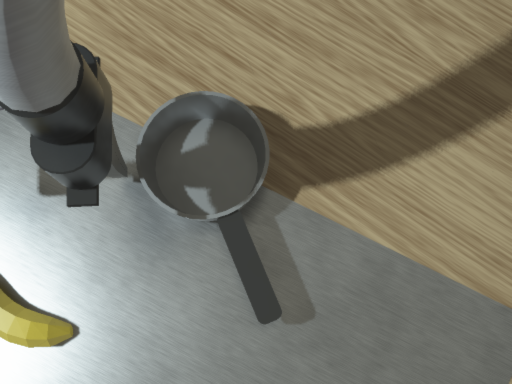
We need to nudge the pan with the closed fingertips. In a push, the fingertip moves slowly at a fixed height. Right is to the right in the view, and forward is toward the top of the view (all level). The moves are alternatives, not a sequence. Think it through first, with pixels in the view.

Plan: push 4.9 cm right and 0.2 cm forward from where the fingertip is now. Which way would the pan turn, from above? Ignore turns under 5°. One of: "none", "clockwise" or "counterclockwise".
Center of mass: (208, 170)
Path: (120, 173) to (173, 171)
The line of the push goes through the center of mass.
That leaves almost no lever to turn it.
Answer: none

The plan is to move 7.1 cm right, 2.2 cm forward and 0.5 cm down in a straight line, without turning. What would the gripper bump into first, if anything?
Path of the gripper's tip: (120, 173) to (197, 152)
Height above the table: 2.0 cm to 1.5 cm
After 1.5 cm, a finger hits the pan at (137, 168).
Answer: The pan

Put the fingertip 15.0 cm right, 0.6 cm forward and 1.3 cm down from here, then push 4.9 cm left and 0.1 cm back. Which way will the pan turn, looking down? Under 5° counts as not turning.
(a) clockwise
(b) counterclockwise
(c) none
Center of mass: (208, 170)
Path: (279, 170) to (229, 171)
Looking along the push, its line passes 0.1 cm right of the center of mass.
That leaves almost no lever to turn it.
Answer: c

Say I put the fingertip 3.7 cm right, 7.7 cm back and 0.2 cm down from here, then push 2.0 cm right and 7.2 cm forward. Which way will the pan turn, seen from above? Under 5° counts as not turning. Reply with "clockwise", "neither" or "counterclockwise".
Center of mass: (208, 170)
Path: (157, 256) to (182, 179)
Looking along the push, its line passes 2.1 cm left of the center of mass.
Pushing on the left turns it clockwise.
Answer: clockwise

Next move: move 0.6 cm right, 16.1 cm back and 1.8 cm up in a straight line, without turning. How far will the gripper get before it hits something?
Path of the gripper's tip: (120, 173) to (113, 351)
Height above the table: 2.0 cm to 3.7 cm
Nothing is in the way.
Answer: All the way

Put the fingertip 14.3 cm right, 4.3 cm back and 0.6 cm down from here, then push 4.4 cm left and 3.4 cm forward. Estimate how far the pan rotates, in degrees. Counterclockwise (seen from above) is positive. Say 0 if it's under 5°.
Center of mass: (208, 170)
Path: (273, 219) to (226, 184)
The line of the push goes through the center of mass.
That leaves almost no lever to turn it.
Answer: 0

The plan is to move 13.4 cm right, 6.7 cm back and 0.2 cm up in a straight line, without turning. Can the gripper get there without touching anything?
Path of the gripper's tip: (120, 173) to (263, 244)
Height above the table: 2.0 cm to 2.1 cm
After 1.6 cm, a finger hits the pan at (137, 167).
Answer: No.
